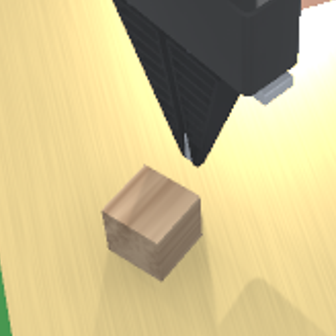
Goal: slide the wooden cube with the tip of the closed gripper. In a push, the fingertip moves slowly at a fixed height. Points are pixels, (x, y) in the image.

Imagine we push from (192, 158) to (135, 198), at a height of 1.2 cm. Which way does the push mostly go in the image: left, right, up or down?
left

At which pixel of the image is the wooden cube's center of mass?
(153, 223)

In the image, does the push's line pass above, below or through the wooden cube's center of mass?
Above it

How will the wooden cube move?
It slides, and turns counterclockwise by about 20° (seen from above).
